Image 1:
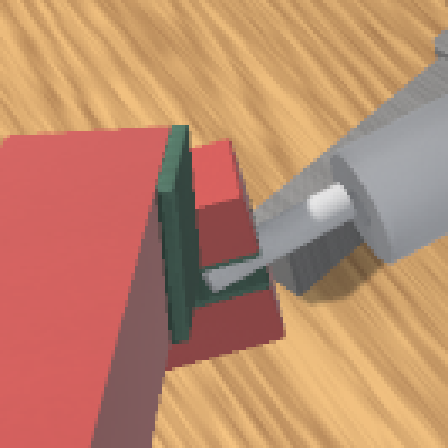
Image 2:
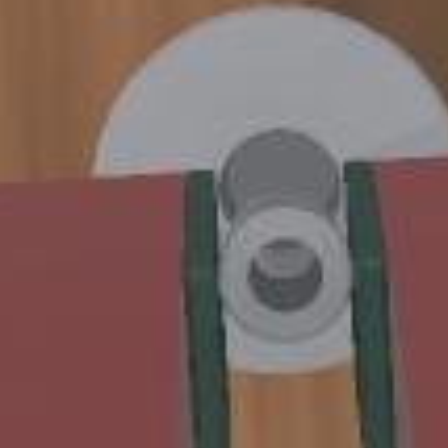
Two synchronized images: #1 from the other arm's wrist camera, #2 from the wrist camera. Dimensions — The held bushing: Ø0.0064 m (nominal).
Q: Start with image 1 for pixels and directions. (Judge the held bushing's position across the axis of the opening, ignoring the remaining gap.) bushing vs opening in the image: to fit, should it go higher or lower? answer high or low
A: low
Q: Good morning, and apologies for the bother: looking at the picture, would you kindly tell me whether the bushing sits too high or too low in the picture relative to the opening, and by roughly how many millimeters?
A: Too high, by 2 mm
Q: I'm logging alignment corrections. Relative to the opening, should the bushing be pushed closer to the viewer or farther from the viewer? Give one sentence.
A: It should be pushed closer to the viewer.
